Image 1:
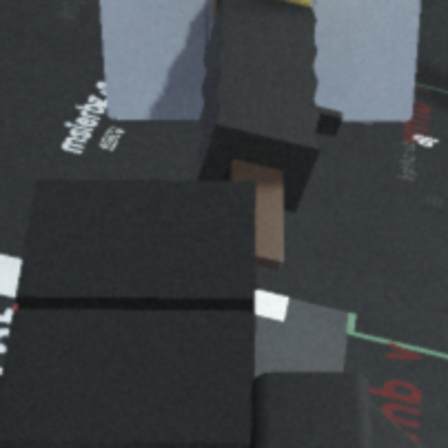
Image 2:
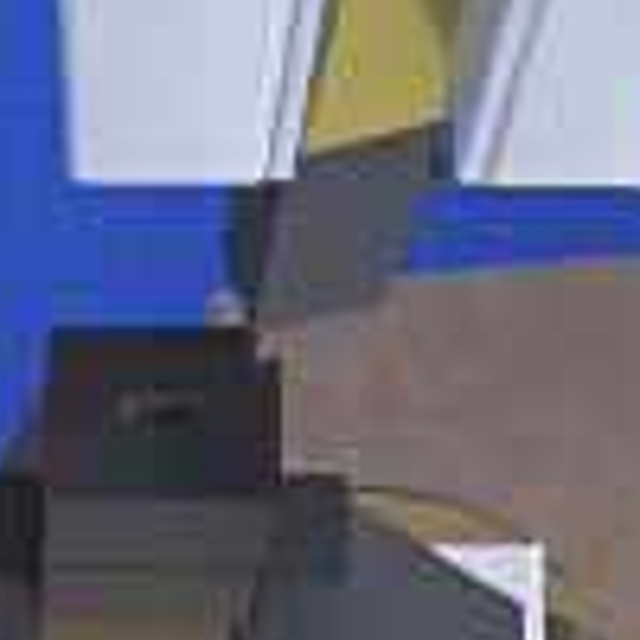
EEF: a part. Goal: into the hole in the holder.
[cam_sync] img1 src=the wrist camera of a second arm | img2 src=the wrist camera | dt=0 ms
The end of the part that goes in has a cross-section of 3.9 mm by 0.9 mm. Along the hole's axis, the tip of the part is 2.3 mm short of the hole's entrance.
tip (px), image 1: x=254, y=260
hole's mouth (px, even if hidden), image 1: x=150, y=246
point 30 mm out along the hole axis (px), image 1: x=172, y=5
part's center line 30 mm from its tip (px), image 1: x=259, y=24
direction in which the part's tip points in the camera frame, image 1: [-0.01, 0.73, -0.68]
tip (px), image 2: x=282, y=348
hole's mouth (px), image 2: x=163, y=412
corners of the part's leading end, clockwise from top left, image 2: x=249, y=350, x=311, y=334, x=316, y=347, x=253, y=363
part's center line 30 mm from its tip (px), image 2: x=353, y=74
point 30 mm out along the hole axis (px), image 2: x=202, y=158
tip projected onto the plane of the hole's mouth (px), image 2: x=278, y=365
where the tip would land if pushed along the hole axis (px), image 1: x=254, y=282
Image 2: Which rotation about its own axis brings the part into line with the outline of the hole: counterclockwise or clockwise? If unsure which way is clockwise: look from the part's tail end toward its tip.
clockwise
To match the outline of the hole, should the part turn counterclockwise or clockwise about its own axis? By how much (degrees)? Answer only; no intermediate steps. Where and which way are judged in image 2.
clockwise, 16°
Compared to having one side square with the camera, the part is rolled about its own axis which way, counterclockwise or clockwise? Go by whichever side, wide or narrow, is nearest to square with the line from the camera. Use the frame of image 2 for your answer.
counterclockwise
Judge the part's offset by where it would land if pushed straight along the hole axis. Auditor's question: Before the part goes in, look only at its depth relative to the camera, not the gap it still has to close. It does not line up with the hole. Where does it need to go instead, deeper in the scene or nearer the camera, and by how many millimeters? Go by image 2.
Nearer the camera, 4.5 mm
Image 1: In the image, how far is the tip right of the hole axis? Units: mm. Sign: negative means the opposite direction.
7.2
